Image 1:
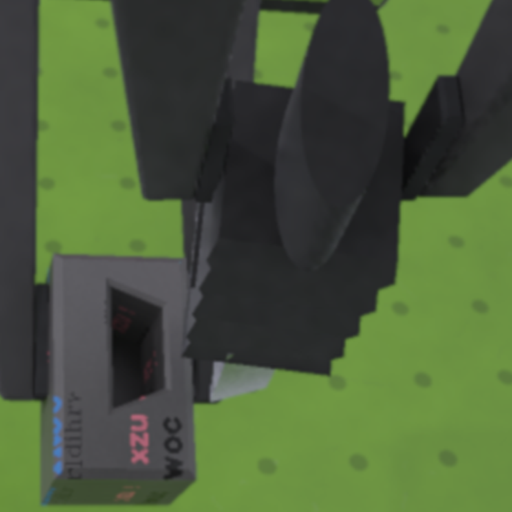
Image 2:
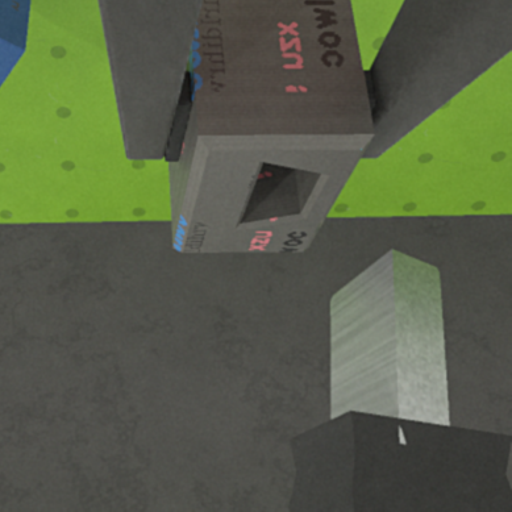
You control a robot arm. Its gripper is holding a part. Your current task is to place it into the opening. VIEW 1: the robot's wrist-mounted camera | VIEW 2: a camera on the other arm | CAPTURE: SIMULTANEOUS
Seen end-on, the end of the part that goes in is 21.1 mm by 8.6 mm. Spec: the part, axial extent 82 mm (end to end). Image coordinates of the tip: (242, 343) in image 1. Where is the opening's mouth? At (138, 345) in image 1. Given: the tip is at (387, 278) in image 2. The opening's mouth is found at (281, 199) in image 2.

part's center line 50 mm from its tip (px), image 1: (292, 221)
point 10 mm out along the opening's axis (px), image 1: (149, 326)
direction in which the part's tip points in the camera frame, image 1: [-0.03, 0.36, 0.93]
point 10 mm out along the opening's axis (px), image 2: (288, 261)
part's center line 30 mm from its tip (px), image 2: (394, 491)
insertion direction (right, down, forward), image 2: [-0.01, -0.89, 0.45]
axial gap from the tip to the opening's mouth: 11.6 mm
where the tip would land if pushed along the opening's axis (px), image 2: (375, 206)
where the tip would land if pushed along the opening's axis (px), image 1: (225, 363)

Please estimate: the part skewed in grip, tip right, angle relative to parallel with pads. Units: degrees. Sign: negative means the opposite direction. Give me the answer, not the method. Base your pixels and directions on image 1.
0

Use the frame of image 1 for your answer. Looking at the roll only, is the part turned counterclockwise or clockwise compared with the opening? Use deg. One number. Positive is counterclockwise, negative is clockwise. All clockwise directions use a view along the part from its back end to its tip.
-9

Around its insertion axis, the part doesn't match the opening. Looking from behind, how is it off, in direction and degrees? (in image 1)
Clockwise by 9°

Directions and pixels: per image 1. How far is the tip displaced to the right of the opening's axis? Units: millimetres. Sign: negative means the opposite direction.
14.9

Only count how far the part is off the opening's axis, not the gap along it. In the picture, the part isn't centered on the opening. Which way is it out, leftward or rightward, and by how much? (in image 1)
Rightward, 14.9 mm

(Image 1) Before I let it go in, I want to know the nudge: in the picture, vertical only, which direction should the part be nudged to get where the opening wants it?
Up

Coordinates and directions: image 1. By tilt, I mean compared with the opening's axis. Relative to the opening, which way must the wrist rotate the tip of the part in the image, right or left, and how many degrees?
Left, 7 degrees
